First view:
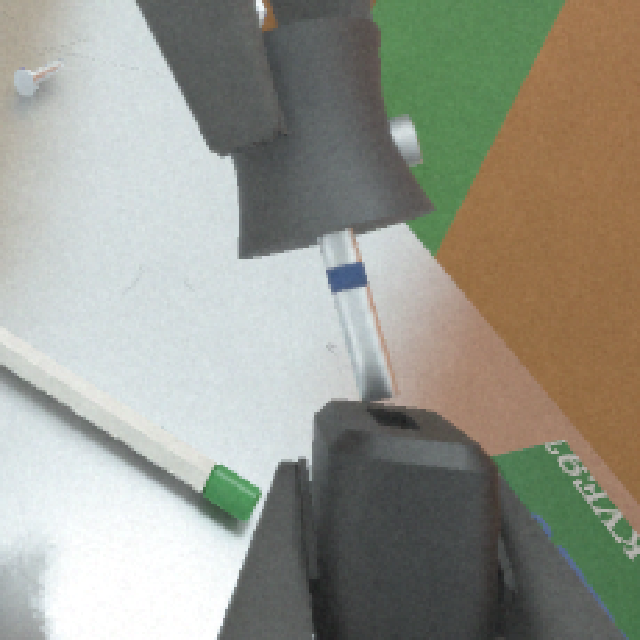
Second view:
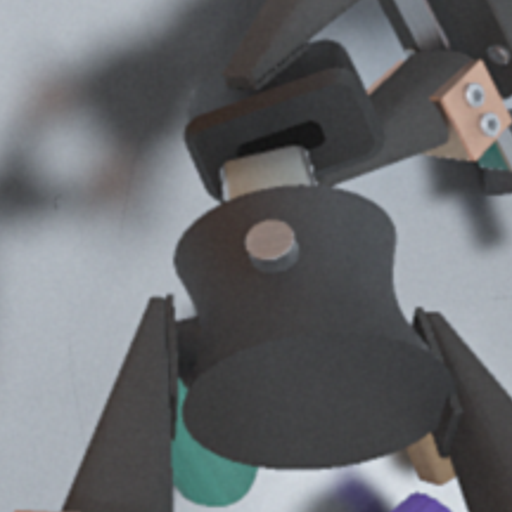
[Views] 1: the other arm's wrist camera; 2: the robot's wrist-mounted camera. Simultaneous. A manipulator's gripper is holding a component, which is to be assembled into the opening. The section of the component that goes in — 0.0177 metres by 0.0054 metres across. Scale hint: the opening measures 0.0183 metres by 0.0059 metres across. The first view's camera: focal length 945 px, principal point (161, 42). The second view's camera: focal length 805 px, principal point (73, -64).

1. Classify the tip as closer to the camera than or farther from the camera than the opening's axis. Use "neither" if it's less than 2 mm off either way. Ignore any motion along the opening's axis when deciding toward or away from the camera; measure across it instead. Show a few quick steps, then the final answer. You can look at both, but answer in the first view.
The first view: tip at (380, 393), opening at (392, 418)
The second view: tip at (264, 163), opening at (280, 145)
Let g be the gap along the axis, d the offset away from the first view's camera, and s the offset to the right in the first view
s ≈ -1.9 mm
In the first view it looks 3.2 mm out along the axis: 0.99 g + 0.11 d = 3.2
In the second view it looks -3.6 mm across the axis (right is positive): -0.99 d - 0.13 s = -3.6
Solving: g = 2.8 mm, d = 3.9 mm
Final answer: Farther
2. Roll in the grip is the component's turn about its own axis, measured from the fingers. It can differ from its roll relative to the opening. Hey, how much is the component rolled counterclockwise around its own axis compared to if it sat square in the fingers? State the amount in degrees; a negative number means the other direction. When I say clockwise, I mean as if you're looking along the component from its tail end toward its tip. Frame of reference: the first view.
21
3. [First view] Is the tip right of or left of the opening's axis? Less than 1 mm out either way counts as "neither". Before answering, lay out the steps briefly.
Tip at (380, 393), opening at (392, 418)
Gap along the axis ≈ 2.7 mm
Pushed straight in, it lands at (379, 413)
Its miss has a component of 13.8 px left
Scale that way ≈ 7.31 px/mm
Offset = 13.8 / 7.31 = 1.9 mm
Final answer: Left
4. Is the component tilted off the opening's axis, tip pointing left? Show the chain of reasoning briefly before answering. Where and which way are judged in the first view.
Tip at (380, 393)
50 mm back along its center line: (289, 67)
If it were straight, that would be at (395, 57)
The difference has a component of 104.6 px left
At about 6.42 px/mm, that's 104.6 / 6.42 = 16.3 mm
Its tail end leans asin(16.3 / 50) = 19° that way, so its tip points right
Final answer: No
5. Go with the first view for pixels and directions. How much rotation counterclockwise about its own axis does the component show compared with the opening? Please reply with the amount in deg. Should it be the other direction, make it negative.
-6
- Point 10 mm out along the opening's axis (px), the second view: (282, 165)
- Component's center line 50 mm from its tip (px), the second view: (312, 395)
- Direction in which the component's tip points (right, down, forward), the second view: [0.07, -0.43, 0.90]
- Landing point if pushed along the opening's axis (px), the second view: (263, 157)
